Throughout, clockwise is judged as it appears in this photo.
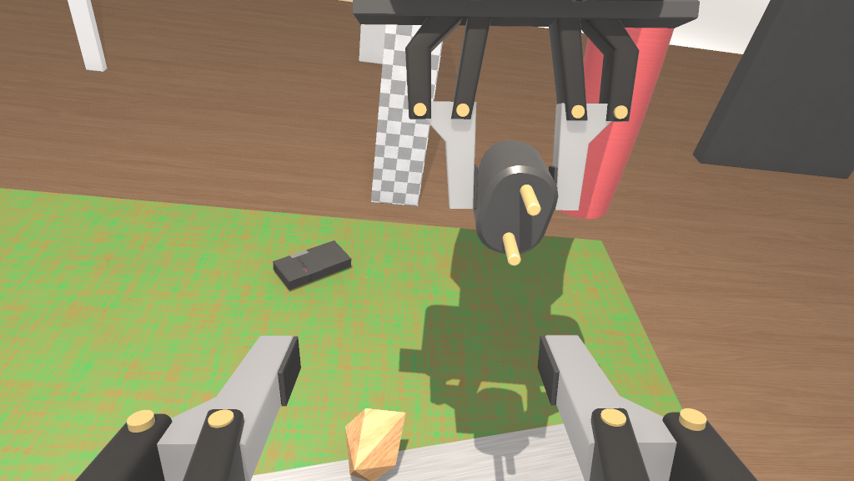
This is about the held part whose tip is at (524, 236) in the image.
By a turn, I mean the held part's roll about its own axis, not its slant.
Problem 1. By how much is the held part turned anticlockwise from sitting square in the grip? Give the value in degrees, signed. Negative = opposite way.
-14
